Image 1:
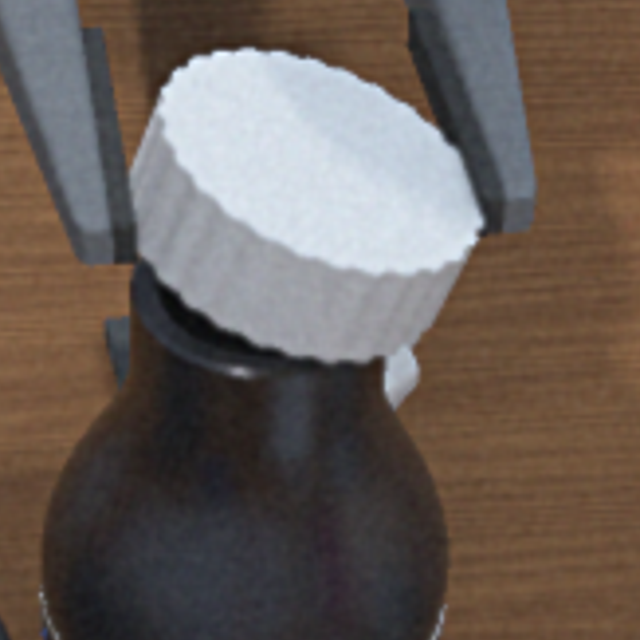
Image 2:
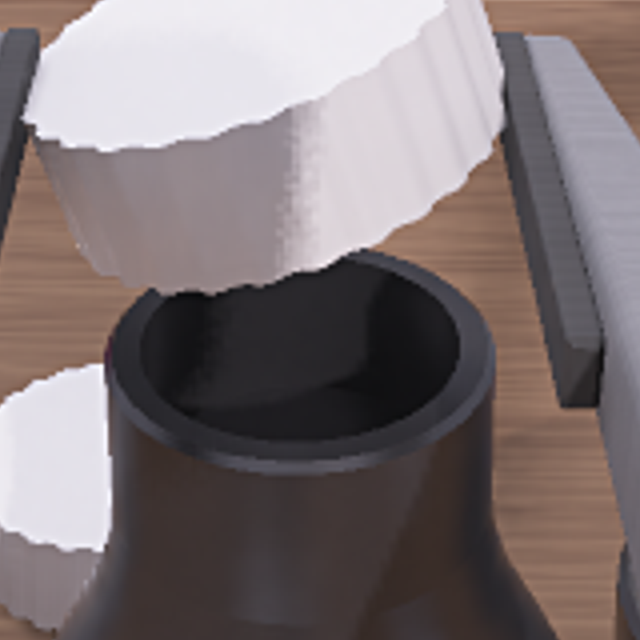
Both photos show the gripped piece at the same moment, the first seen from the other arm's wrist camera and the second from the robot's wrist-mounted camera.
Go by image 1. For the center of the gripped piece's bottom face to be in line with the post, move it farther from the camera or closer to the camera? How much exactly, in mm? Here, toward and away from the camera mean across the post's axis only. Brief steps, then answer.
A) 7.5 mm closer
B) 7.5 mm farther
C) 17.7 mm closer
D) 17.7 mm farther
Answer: Image 1: leading end at (284, 243), post at (263, 281)
Image 2: leading end at (290, 151), post at (300, 340)
Let g be the gap along the axis, d the offset away from image 1's camera, and s the offset to the right in image 1
s ≈ 2.0 mm
In image 1 it looks 4.1 mm out along the axis: 0.75 g + 0.66 d = 4.1
In image 2 it looks 14.4 mm out along the axis: 0.83 g - 0.55 d + 0.11 s = 14.4
Solving: g = 12.1 mm, d = -7.5 mm
=> B
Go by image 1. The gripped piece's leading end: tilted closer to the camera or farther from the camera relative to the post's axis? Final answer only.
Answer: Closer
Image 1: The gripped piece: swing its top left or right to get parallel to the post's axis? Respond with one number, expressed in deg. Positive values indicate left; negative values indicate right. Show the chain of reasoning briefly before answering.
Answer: Leading end at (284, 243)
10 mm back along its center line: (317, 171)
If it were straight, that would be at (289, 170)
The difference has a component of 28.7 px right
At about 9.66 px/mm, that's 28.7 / 9.66 = 3.0 mm
Its top leans asin(3.0 / 10) = 17° that way, so its leading end points left
=> 17
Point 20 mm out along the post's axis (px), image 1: (272, 140)
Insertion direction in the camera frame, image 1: [-0.09, 0.72, 0.69]
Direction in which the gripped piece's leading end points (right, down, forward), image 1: [-0.38, 0.71, 0.59]
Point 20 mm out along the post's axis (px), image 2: (296, 105)
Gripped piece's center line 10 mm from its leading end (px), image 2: (249, 41)
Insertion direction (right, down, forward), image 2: [0.01, 0.94, 0.33]
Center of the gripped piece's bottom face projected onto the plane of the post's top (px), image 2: (292, 285)
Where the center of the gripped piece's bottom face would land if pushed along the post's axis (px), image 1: (278, 327)
